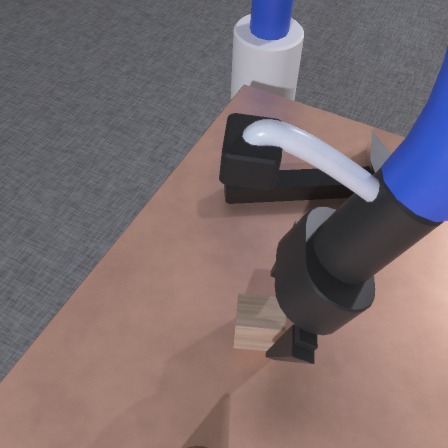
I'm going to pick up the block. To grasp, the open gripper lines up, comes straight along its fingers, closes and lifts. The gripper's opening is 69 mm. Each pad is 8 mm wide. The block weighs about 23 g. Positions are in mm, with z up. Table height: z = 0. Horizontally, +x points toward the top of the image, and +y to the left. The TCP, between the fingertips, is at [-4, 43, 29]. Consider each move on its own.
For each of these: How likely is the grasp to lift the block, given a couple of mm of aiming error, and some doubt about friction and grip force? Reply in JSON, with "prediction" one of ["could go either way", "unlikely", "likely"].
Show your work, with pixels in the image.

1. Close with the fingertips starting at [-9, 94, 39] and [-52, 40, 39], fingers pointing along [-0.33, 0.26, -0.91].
Open fingertips: [206, 311] and [280, 365]
Their height above the table: 39 mm
Way in: clear.
Between the pads: nothing. They close 5 mm to the side of it.
Answer: {"prediction": "unlikely"}

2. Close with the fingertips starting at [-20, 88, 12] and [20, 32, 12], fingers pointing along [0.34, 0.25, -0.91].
Open fingertips: [213, 342] and [281, 299]
Their height above the table: 12 mm
Way in: clear.
The fingers overlap it by 27 mm from their tips.
Width at the pads: 47 mm
Once gripped, the pads press on it head-on.
Weight: about 23 g
Center of mass: [259, 323]
The pads can hold that.
Answer: {"prediction": "likely"}
